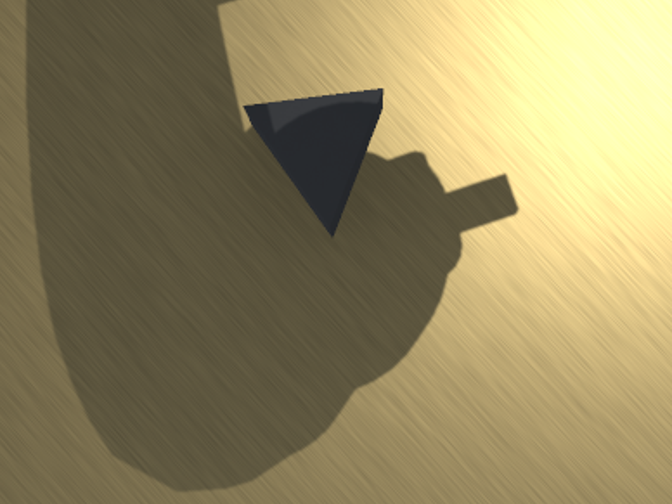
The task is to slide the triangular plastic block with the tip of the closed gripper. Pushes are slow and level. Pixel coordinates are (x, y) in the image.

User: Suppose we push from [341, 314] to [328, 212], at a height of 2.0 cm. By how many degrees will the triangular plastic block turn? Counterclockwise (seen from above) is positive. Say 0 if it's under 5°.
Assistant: 0

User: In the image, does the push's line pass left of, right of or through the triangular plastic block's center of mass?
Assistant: Through it

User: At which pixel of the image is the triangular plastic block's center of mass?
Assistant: [320, 148]

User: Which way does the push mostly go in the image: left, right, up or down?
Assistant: up
